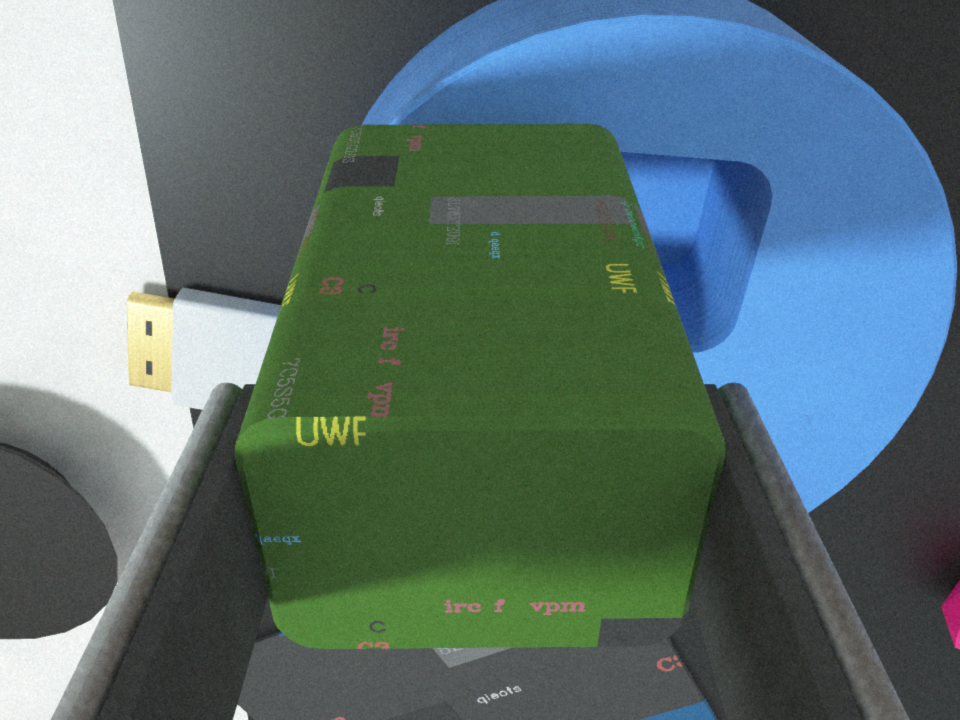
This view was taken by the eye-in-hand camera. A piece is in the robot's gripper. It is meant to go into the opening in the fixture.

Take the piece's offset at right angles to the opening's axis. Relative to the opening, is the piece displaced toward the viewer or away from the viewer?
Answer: Toward the viewer

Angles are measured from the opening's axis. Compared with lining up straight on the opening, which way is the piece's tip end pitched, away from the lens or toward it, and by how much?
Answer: Toward the lens, 3°

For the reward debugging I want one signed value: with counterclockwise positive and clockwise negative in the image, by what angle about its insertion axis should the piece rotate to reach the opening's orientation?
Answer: -5°

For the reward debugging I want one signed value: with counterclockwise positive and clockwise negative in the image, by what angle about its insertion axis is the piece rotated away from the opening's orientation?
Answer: 5°

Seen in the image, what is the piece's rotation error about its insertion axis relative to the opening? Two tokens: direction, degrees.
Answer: anticlockwise 5

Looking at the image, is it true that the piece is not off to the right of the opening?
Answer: Yes
